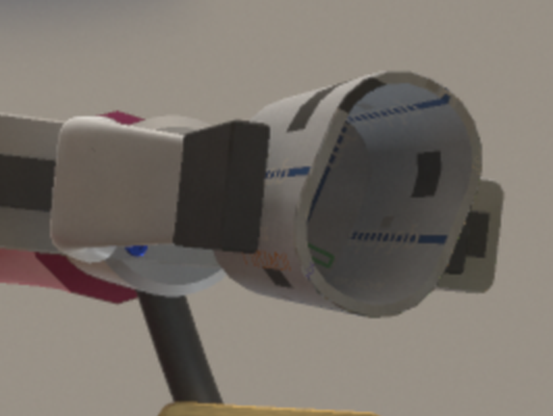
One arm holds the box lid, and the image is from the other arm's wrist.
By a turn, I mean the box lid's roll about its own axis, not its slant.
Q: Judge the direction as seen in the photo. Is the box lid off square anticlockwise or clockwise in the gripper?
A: clockwise
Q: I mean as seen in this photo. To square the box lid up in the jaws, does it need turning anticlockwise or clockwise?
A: anticlockwise
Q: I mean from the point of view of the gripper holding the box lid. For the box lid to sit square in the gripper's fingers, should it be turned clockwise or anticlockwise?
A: clockwise
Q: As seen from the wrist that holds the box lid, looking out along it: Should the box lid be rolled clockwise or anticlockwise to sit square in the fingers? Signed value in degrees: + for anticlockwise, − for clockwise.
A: -18
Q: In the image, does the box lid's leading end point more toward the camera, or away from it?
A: toward
